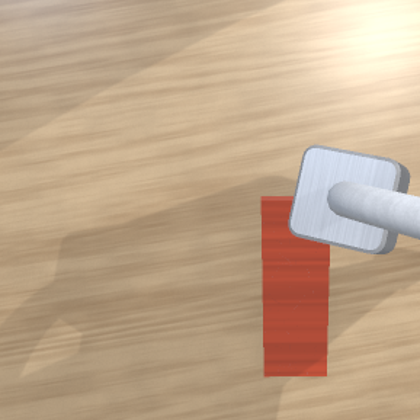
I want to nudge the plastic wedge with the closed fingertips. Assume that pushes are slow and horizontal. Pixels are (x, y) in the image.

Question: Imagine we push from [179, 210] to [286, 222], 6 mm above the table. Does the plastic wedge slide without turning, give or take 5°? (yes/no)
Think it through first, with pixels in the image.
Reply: In the image, it goes mostly right.
The center of mass is at [294, 262].
The push's line passes above the center of mass.
Pushing right, above the center of mass, turns it clockwise.
Answer: no
